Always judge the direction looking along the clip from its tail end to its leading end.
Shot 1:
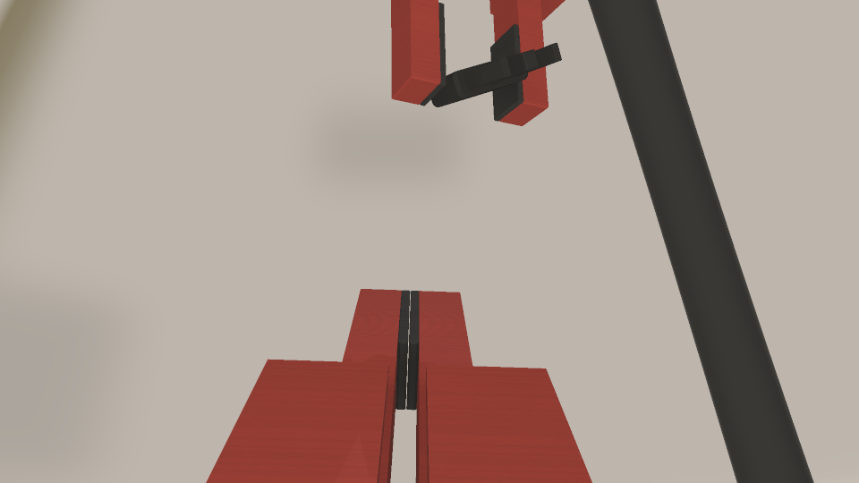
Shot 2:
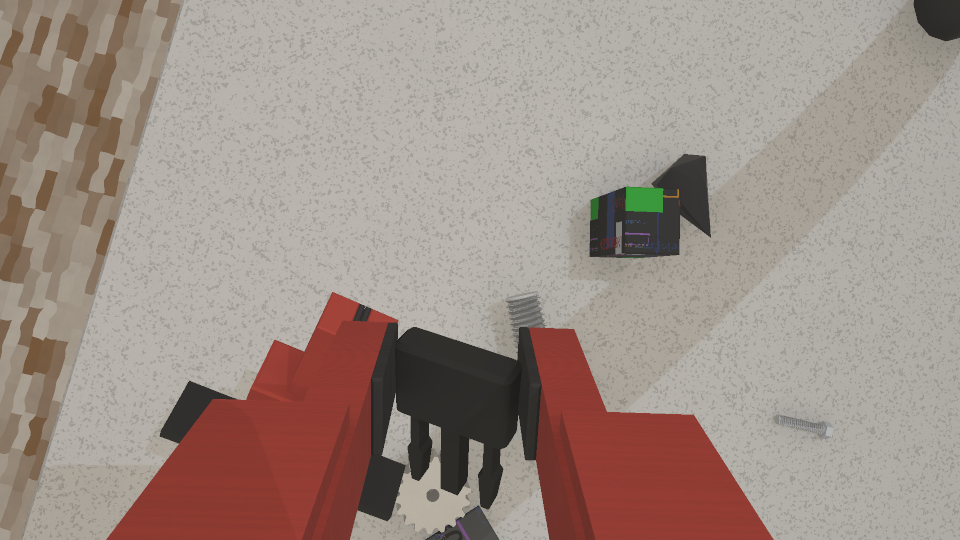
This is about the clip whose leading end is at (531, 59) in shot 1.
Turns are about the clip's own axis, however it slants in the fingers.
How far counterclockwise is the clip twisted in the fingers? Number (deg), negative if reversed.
-26
